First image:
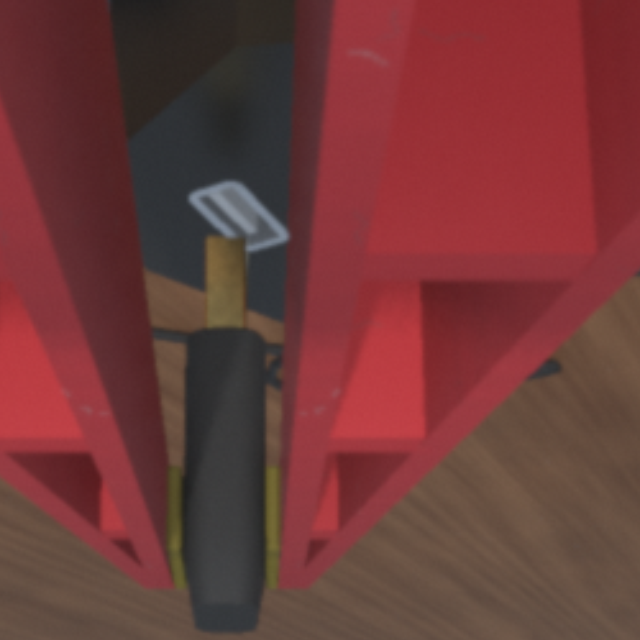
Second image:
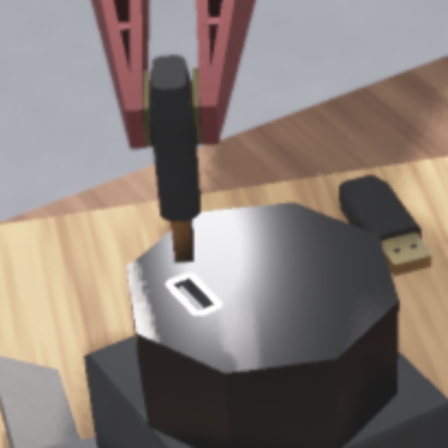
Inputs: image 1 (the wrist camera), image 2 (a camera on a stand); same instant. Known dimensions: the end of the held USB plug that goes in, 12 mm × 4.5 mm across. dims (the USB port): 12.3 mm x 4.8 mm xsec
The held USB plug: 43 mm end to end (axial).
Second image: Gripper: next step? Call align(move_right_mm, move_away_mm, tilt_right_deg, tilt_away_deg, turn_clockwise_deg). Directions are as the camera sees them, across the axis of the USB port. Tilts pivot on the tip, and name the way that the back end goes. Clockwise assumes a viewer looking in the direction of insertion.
align(1.2, -5.1, 0, 0, -29)
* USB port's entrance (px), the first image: [240, 217]
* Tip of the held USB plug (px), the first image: [227, 263]
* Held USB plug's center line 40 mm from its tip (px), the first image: [225, 595]
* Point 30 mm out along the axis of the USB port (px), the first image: [239, 449]
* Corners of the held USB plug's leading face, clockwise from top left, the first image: [205, 235], [246, 235], [247, 289], [209, 289]
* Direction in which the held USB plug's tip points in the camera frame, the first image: [0.00, -0.97, 0.24]
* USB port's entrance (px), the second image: [193, 294]
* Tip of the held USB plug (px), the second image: [184, 247]
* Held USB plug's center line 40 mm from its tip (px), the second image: [169, 83]
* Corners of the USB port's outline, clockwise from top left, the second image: [171, 283], [189, 276], [217, 305], [198, 312]
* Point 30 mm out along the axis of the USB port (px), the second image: [184, 178]
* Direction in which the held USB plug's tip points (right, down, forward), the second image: [0.04, 0.65, 0.76]
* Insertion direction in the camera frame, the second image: [0.04, 0.65, 0.76]
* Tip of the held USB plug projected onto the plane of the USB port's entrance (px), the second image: [187, 280]
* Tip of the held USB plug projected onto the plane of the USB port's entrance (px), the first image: [227, 193]
